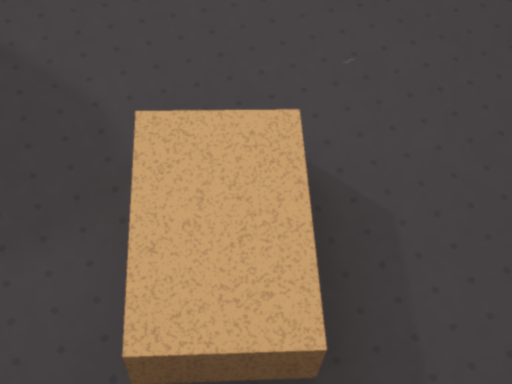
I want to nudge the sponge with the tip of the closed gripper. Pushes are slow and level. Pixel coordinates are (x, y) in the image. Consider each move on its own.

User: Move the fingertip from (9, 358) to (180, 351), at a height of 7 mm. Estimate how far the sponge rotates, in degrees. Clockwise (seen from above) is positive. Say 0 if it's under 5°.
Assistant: -22

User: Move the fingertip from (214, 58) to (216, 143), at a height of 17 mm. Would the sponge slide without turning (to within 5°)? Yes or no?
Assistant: Yes

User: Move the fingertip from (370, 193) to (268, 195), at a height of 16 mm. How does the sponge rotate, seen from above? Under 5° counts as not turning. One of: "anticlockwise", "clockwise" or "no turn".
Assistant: anticlockwise
